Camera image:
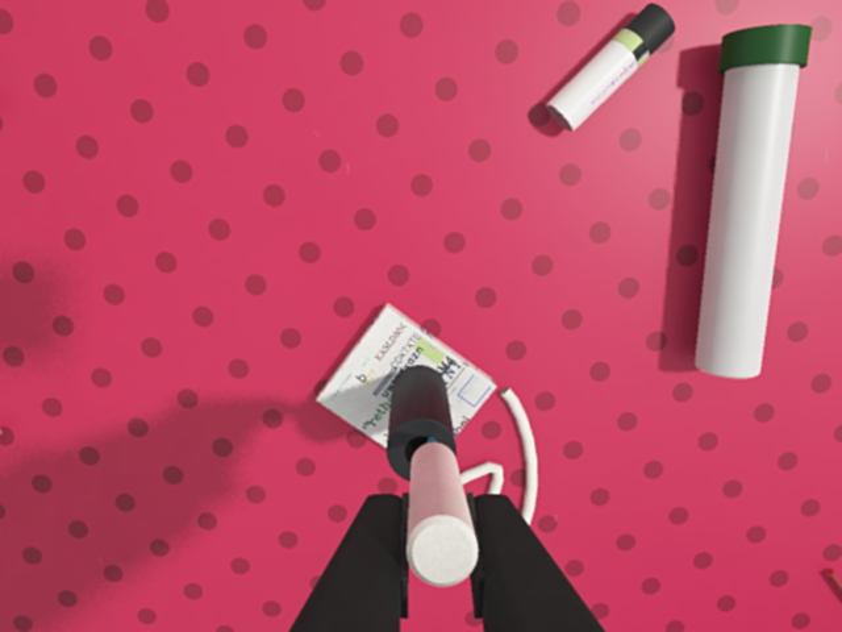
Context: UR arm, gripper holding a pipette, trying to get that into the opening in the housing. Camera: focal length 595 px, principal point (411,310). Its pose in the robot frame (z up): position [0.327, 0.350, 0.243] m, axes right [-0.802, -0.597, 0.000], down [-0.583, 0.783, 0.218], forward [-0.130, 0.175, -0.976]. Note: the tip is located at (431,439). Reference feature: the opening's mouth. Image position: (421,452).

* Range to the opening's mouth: 19.8 cm
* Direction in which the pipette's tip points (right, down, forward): [0.01, 0.00, 1.00]
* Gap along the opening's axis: 2.0 mm
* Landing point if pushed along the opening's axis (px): (431,437)

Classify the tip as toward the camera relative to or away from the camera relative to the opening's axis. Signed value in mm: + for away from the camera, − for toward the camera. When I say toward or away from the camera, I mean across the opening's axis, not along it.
-5.0

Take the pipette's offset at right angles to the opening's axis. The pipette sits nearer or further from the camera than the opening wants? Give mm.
Nearer, 5.0 mm.

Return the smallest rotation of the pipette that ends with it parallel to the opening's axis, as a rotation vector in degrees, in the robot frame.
[-10, -8, 0]

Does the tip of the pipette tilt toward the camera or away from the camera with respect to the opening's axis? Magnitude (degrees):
13° away

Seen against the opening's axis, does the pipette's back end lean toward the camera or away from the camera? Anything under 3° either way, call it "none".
Toward

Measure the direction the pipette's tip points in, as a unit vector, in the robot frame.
[-0.14, 0.17, -0.98]
